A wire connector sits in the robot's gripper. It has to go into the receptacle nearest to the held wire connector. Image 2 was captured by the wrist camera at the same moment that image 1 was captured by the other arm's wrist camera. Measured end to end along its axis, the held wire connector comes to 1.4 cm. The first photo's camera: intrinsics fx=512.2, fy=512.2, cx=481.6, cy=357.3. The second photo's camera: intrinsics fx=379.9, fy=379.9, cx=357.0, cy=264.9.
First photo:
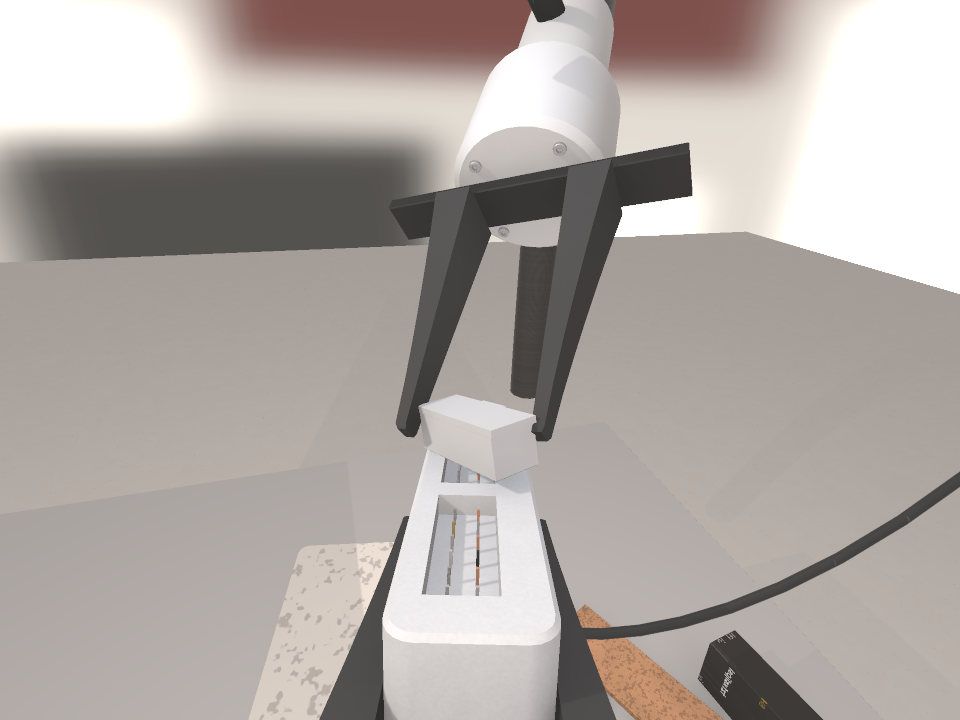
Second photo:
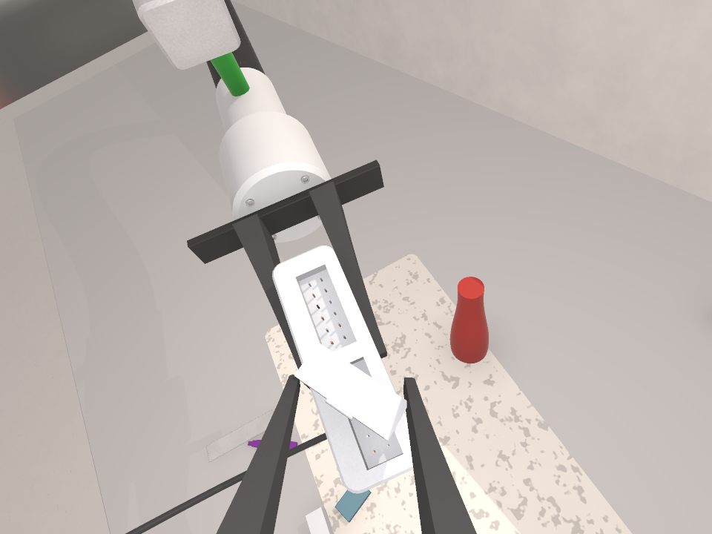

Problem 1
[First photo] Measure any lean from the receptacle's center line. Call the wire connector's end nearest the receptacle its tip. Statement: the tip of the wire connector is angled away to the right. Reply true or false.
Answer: true

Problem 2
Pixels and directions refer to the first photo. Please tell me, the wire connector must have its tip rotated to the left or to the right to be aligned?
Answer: To the left.

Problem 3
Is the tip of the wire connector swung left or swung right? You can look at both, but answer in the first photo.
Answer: It's swung right.

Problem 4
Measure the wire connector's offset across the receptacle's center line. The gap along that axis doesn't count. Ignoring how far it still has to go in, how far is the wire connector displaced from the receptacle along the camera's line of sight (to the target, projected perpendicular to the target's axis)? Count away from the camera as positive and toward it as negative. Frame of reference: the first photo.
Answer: -8.0 mm

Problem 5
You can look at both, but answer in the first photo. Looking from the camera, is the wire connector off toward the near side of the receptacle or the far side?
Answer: Near side

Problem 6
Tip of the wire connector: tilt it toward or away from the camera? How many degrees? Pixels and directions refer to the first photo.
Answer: Away, 2.0°

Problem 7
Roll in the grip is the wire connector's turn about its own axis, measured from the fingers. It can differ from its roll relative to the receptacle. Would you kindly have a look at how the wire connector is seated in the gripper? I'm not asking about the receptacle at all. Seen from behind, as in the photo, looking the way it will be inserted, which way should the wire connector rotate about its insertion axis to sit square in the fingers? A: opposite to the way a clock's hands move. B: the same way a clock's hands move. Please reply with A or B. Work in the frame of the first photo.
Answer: A

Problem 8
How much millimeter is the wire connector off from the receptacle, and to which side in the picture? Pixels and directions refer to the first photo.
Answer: 2.3 mm to the right

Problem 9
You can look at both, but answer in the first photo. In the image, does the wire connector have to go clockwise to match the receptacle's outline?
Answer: Yes.

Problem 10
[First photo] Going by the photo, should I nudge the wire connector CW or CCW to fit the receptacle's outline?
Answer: Nudge it 34.9° CW.

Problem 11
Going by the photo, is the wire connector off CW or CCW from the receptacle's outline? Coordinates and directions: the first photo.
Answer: It's off 34.9° CCW.
